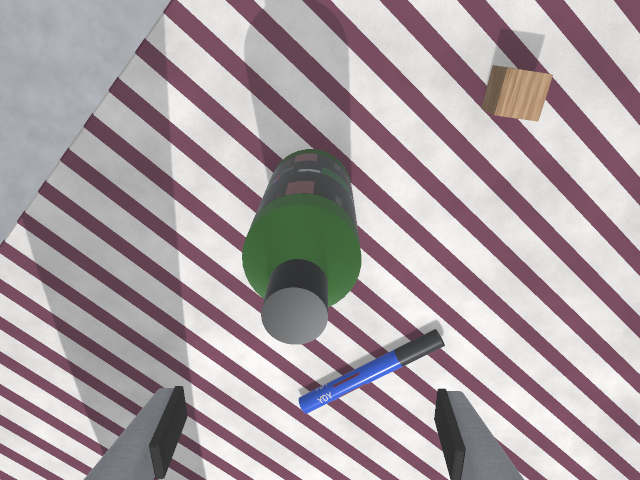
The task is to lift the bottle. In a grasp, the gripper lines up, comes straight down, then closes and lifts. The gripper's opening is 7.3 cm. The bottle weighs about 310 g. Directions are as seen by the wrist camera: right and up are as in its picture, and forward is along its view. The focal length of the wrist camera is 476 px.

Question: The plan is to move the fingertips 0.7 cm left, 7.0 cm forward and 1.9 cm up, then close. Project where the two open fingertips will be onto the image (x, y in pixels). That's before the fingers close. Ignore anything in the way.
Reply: [215, 304] and [381, 305]

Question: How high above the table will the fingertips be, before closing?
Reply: 16.9 cm

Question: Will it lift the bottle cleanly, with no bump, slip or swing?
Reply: Yes.

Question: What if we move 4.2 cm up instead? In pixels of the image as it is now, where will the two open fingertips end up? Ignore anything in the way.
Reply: [185, 256] and [435, 258]

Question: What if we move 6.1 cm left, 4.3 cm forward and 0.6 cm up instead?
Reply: [57, 348] and [247, 349]
